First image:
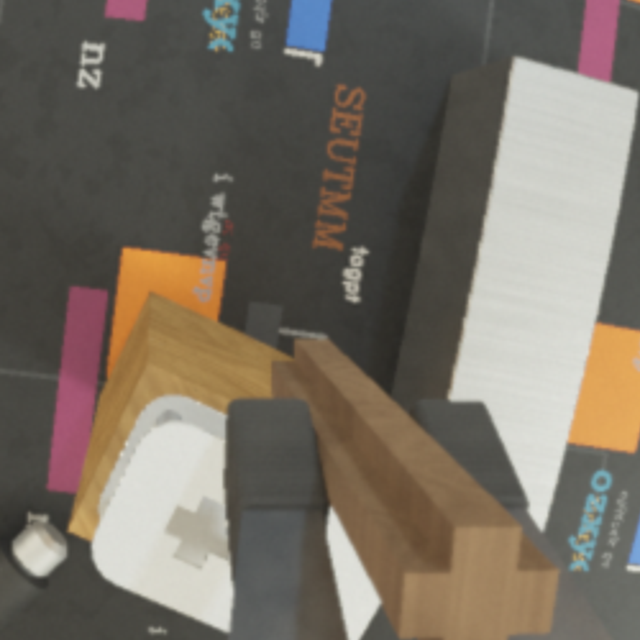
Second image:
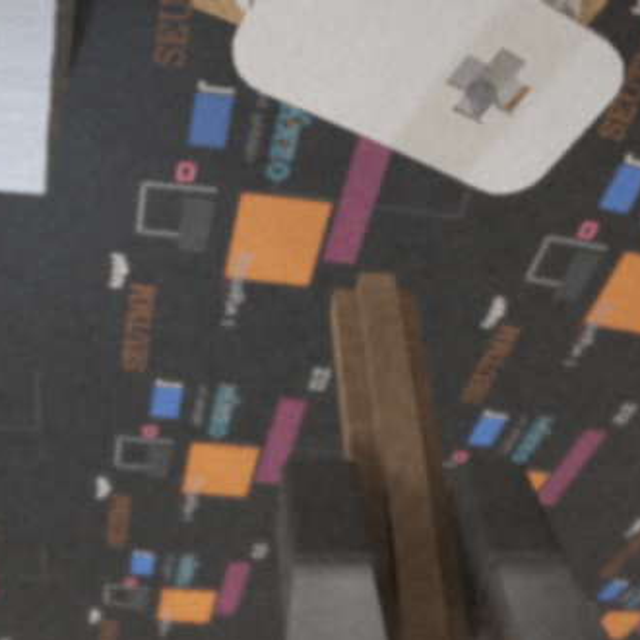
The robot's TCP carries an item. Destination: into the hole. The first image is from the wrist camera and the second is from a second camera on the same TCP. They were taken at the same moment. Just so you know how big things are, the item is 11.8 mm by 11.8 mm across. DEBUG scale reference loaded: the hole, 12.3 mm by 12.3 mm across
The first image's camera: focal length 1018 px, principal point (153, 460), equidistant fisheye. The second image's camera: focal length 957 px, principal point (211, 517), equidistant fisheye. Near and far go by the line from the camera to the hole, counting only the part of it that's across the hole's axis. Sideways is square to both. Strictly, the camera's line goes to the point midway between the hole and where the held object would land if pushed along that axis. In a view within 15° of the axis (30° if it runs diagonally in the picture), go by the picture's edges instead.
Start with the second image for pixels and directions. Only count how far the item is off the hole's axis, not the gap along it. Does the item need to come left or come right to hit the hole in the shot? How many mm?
Right, 24 mm

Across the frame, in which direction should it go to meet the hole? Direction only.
right

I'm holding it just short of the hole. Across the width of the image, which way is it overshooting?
To the left.

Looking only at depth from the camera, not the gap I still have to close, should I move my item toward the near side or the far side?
Toward the near side.

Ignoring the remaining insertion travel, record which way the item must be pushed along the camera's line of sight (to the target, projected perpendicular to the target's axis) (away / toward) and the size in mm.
Toward, 23 mm

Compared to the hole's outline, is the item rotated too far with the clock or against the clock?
against

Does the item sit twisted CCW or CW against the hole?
It sits twisted 25° CCW.

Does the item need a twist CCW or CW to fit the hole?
It needs a 25° twist CW.
